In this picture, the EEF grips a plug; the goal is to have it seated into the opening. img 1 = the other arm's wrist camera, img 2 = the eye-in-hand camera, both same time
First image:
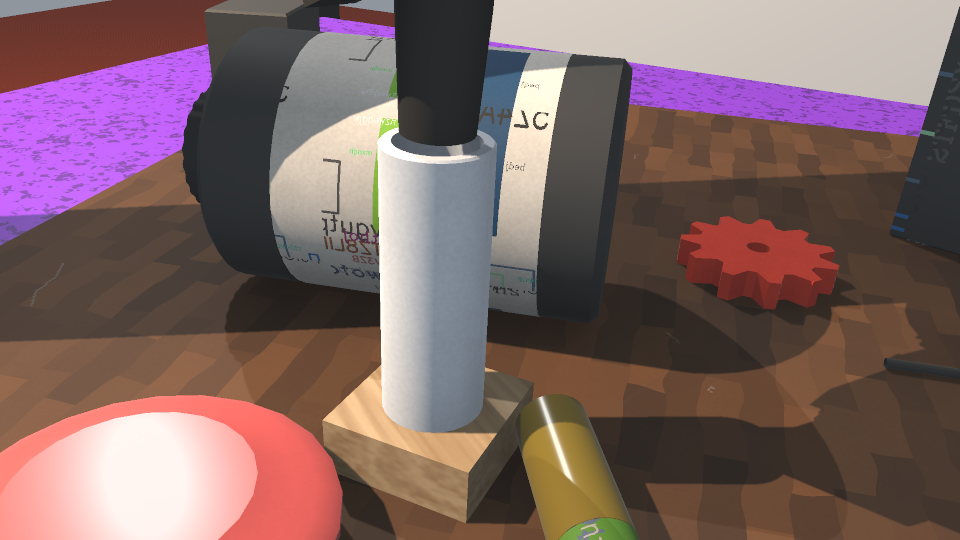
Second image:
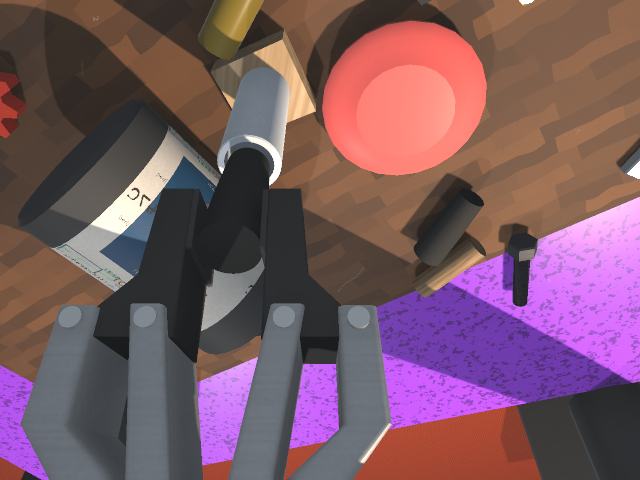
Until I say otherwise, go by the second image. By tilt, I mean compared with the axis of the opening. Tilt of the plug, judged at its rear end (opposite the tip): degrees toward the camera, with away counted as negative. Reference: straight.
2.5°
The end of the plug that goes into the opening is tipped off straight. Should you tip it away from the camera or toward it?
toward
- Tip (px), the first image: (437,131)
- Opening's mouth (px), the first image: (437,140)
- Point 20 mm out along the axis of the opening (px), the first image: (440,12)
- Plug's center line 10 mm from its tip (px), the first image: (440,69)
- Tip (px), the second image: (248,166)
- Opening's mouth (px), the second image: (249,164)
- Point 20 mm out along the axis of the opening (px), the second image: (240,203)
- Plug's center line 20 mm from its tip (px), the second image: (239,204)
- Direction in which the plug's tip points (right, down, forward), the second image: [0.00, -0.62, 0.79]
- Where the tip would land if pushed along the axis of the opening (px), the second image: (249,163)
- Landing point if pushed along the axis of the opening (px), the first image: (437,140)
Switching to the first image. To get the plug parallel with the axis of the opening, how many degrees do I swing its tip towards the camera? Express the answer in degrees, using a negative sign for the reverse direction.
+2.1
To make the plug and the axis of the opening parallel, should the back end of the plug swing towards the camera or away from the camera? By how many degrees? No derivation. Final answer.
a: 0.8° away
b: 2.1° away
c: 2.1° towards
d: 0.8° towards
b
